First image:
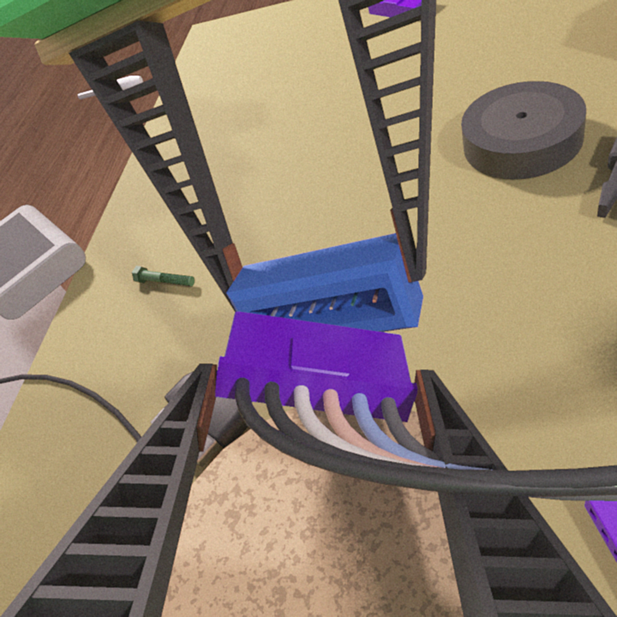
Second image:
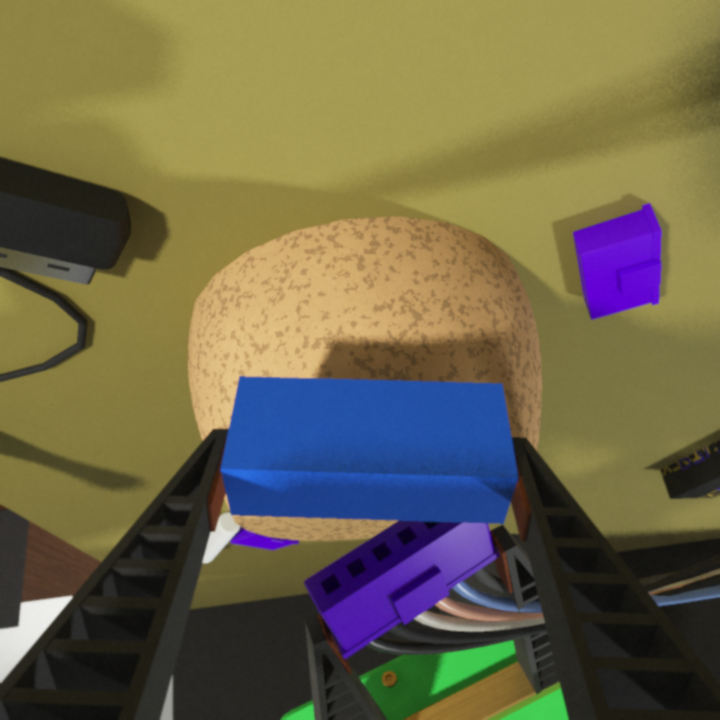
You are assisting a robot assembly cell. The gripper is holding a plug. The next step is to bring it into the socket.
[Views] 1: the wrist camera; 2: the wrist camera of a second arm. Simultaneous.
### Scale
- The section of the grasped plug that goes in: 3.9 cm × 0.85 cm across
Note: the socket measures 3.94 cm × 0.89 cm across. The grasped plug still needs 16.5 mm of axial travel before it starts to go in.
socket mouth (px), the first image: (319, 313)
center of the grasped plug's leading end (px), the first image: (316, 337)
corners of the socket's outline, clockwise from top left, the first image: (248, 311), (385, 286), (396, 315), (261, 336)
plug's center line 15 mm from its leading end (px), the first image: (315, 376)
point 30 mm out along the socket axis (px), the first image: (286, 392)
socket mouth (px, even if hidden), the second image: (371, 478)
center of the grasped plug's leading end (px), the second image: (394, 543)
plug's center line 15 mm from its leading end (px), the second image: (408, 578)
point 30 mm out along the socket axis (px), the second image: (367, 556)
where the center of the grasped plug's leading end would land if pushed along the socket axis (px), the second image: (399, 497)
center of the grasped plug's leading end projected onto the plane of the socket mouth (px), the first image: (332, 297)
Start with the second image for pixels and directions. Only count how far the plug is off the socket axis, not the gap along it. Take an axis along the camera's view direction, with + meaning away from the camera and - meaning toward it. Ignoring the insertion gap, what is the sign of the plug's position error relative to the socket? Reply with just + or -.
-
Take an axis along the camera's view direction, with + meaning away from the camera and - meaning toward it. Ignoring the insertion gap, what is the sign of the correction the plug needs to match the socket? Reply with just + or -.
+
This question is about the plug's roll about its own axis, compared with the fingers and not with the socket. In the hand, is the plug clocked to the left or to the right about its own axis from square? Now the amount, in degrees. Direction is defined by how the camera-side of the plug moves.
8 degrees right
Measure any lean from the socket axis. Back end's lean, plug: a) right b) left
a
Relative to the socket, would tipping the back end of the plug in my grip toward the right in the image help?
No
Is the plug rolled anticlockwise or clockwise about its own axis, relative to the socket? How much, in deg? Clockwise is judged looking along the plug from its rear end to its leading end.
30 degrees clockwise
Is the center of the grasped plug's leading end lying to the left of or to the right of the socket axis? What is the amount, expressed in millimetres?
5.5 mm right
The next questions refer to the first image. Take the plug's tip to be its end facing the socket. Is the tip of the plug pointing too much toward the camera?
No
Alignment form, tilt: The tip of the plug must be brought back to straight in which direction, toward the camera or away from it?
The tip must be brought back 10° toward the camera.
